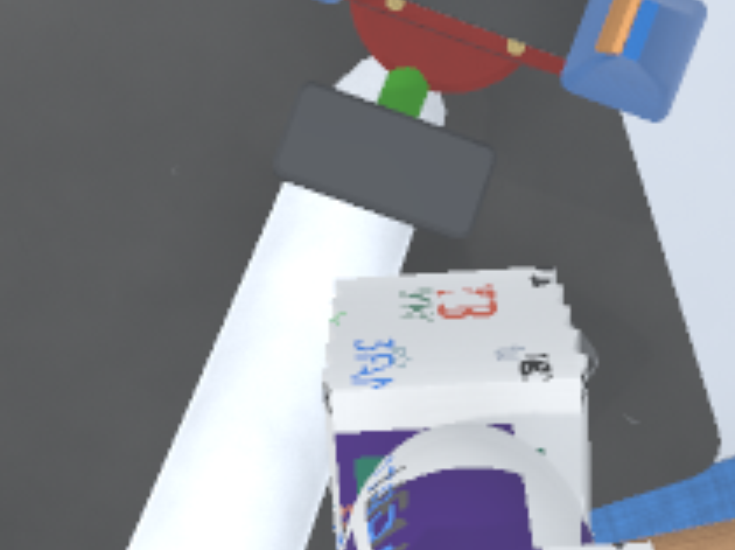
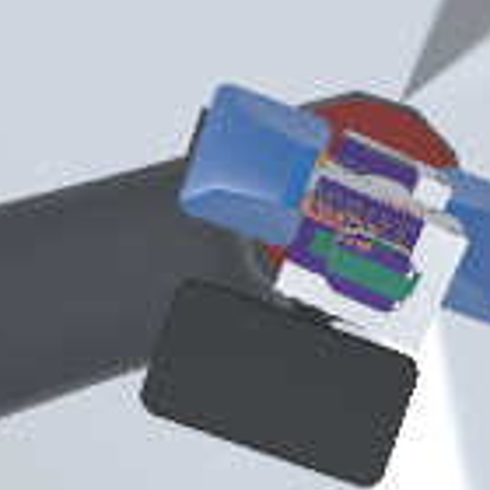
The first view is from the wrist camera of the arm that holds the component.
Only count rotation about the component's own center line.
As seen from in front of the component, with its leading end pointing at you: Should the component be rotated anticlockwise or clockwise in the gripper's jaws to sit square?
Anticlockwise

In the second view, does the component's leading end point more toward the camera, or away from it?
Toward
